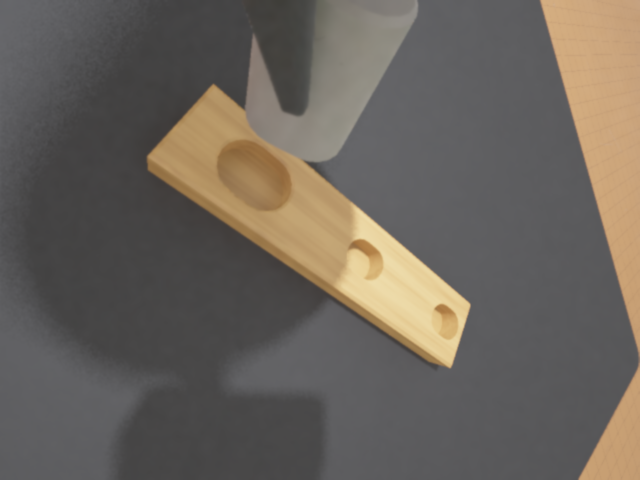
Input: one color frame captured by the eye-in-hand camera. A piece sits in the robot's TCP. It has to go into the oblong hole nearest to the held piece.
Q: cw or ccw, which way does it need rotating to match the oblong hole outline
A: cw
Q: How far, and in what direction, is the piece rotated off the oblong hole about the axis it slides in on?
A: 5.1 degrees counterclockwise
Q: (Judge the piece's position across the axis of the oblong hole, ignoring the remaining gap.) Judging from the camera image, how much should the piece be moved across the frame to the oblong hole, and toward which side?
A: 2.2 mm toward the left
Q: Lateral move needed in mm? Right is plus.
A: -2.2 mm
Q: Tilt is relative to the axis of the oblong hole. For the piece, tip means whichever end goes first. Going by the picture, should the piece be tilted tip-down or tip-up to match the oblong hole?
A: tip-up
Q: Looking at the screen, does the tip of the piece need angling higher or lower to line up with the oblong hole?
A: Higher
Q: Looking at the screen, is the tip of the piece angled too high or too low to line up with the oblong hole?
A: Too low
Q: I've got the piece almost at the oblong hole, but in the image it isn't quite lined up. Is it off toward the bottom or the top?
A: top
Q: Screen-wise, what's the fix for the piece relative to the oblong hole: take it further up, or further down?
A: Take it further down on the screen.
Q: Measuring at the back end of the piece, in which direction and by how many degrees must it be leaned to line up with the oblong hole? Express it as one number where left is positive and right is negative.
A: -10.5°
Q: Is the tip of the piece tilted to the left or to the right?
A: The tip is tilted to the right.
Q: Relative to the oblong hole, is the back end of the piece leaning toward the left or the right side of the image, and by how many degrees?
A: Toward the left side, 10.5 degrees
